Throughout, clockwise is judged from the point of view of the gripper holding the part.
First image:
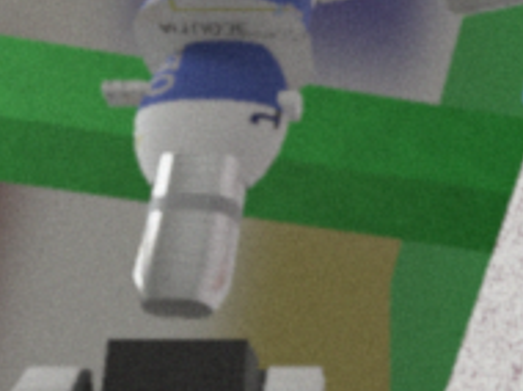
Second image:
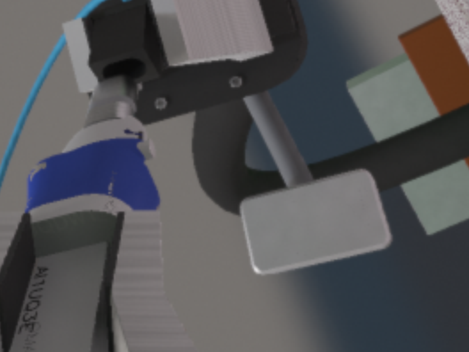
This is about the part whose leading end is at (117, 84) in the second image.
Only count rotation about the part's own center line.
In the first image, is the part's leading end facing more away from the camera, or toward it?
toward
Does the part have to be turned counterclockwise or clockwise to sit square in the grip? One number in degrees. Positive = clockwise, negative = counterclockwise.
17
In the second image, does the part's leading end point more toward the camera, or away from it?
away
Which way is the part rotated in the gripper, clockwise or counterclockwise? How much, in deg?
17° counterclockwise
